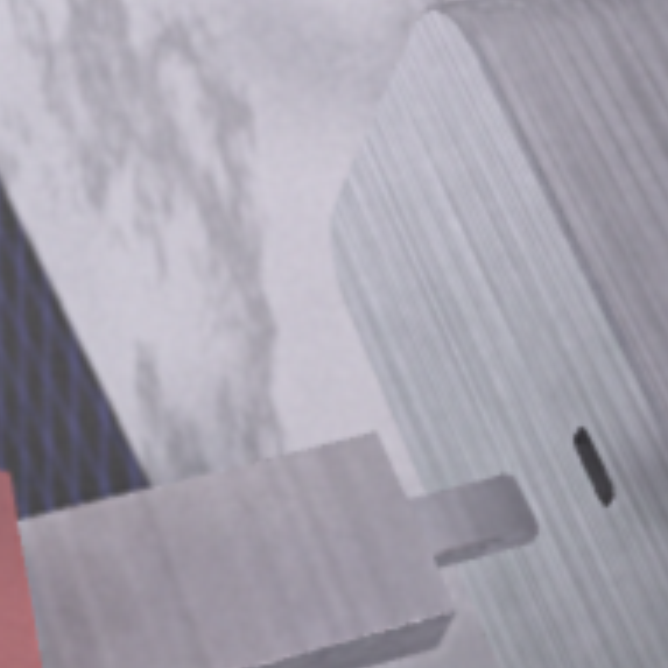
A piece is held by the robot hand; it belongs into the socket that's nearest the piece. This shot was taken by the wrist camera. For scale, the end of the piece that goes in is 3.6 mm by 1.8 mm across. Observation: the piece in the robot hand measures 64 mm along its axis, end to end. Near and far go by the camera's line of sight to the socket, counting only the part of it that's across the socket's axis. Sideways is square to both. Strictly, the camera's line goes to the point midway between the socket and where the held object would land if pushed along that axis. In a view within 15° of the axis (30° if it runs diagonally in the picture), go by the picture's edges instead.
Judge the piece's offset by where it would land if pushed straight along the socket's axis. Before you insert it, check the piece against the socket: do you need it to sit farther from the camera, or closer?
Closer
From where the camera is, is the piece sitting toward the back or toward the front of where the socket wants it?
back
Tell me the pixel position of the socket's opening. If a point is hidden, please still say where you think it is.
[593, 466]
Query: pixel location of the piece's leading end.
[522, 507]
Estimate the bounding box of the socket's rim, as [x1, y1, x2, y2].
[570, 421, 617, 511]
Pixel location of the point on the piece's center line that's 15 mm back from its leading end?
[271, 574]
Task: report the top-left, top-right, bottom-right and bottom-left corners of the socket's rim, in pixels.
[583, 421], [617, 494], [604, 511], [570, 439]
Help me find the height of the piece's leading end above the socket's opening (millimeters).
3.5
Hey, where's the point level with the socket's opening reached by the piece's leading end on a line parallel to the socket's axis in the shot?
[578, 492]
